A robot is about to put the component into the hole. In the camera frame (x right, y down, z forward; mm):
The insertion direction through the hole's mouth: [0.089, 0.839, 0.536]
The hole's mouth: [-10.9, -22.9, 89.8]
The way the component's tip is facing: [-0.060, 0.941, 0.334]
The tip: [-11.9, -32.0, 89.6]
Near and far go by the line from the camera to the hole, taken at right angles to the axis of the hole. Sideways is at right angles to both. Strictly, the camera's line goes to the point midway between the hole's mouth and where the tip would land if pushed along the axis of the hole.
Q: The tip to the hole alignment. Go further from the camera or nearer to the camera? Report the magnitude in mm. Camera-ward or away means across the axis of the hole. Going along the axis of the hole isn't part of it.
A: nearer, 5 mm

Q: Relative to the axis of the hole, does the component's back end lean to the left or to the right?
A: right

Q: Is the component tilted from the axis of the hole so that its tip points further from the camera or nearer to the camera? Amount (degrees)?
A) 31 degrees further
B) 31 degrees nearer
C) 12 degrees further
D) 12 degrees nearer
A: D

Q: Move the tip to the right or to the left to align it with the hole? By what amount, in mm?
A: 0 mm
